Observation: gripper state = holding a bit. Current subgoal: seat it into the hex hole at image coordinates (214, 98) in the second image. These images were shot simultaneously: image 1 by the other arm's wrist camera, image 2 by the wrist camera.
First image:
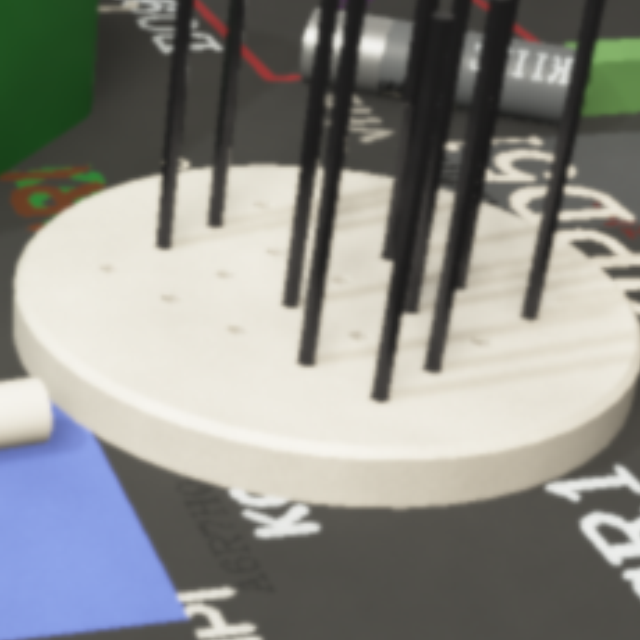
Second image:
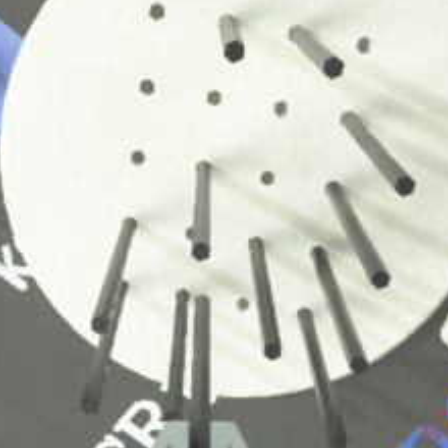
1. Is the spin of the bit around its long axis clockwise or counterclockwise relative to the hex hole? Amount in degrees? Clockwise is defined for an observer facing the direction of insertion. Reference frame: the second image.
Can't tell exactly from this view: probably between 12° clockwise and 18° counterclockwise. I'd look again from closer, or from another side.
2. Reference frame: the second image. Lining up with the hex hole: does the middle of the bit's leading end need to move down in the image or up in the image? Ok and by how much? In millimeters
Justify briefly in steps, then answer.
Tip at (202, 301), hex hole at (214, 98)
Gap along the axis ≈ 42.4 mm
Pushed straight in, it lands at (203, 239)
Its miss has a component of 141.5 px down in the image
Scale that way ≈ 4.47 px/mm
Offset = 141.5 / 4.47 = 31.7 mm
Final answer: 31.7 mm up
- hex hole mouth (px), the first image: (225, 274)
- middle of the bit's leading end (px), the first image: (410, 102)
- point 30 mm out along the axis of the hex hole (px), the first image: (242, 120)
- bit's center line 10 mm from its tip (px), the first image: (419, 43)
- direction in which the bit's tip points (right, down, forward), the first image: [-0.04, 0.85, 0.53]
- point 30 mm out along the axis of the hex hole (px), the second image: (215, 120)
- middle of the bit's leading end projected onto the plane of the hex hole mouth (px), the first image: (373, 332)
